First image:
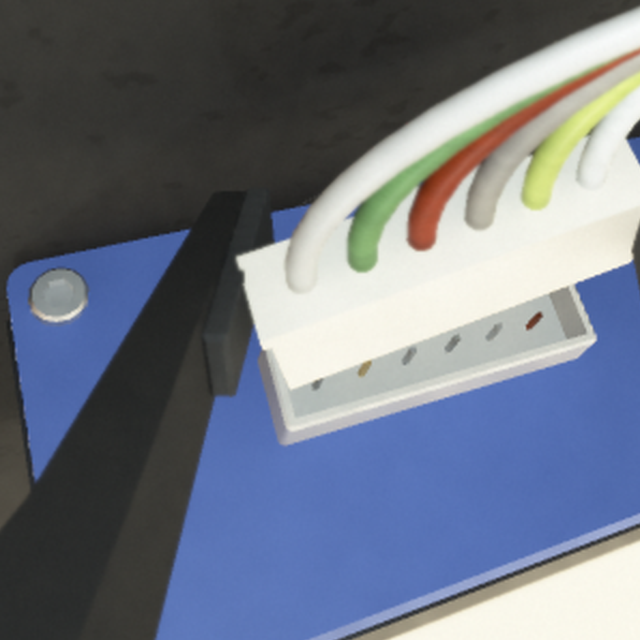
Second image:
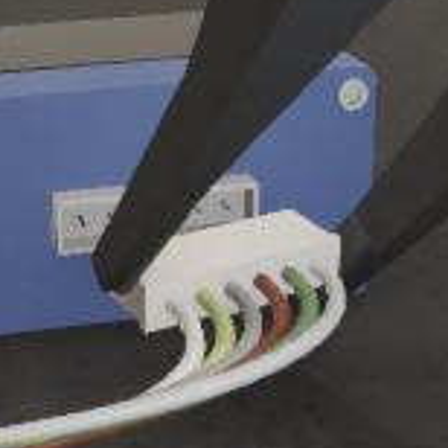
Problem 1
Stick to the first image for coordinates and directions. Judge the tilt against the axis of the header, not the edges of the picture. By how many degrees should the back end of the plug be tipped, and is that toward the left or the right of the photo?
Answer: 16.3°, toward the right.
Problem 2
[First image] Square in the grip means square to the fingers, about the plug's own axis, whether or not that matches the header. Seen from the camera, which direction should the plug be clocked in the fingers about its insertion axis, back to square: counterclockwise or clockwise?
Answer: clockwise
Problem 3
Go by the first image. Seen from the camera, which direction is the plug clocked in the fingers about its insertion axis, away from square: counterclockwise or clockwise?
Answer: counterclockwise
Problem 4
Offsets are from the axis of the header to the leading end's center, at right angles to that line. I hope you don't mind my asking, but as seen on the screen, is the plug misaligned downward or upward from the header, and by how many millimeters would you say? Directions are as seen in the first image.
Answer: Downward, 1.5 mm
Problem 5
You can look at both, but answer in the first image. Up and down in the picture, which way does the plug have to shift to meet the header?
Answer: Up
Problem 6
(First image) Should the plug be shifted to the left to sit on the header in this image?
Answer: No
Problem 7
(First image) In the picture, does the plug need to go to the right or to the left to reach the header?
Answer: It needs to go to the right.
